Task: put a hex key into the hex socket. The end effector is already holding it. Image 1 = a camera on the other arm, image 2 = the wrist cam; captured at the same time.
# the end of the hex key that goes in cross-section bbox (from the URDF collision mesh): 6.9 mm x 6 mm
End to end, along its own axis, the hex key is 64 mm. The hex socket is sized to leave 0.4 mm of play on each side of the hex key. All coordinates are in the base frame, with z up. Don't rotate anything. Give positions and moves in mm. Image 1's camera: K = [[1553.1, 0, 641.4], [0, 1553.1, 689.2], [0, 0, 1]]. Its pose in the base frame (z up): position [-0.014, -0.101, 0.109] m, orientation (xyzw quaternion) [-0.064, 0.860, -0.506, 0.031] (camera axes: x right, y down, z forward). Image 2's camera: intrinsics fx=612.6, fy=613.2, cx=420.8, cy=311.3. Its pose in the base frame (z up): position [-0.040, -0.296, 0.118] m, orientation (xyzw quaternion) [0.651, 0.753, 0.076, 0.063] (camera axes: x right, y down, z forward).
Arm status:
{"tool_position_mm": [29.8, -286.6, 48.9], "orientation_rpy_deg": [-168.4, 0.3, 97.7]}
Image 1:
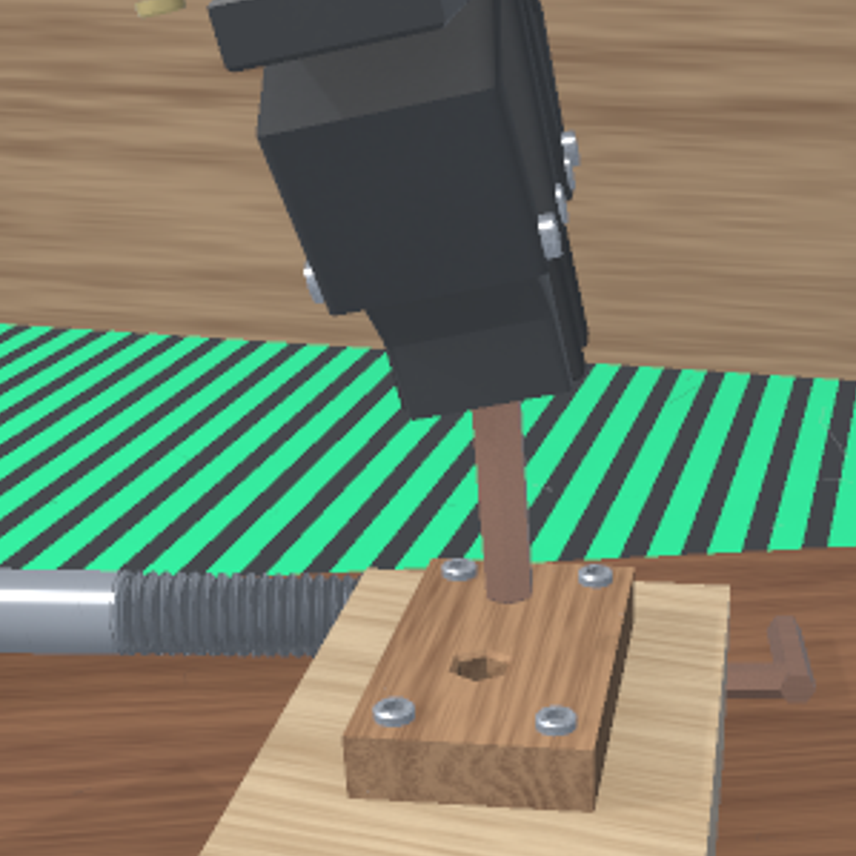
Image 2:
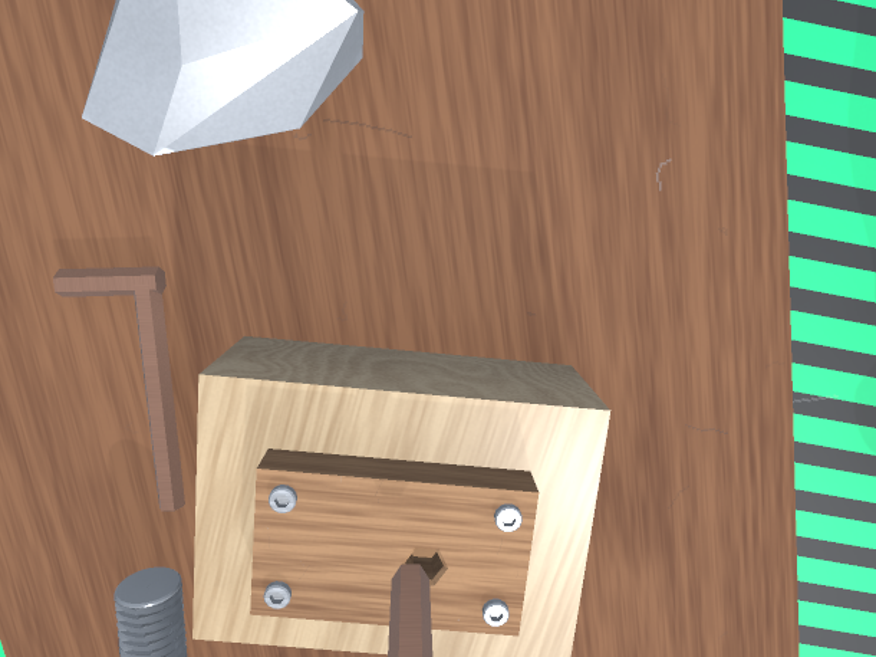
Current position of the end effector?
[29.8, -286.6, 48.9]
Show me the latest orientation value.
[-168.4, 0.3, 97.7]
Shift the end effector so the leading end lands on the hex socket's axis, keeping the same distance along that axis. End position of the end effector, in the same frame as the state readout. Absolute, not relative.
[33.4, -283.4, 48.9]
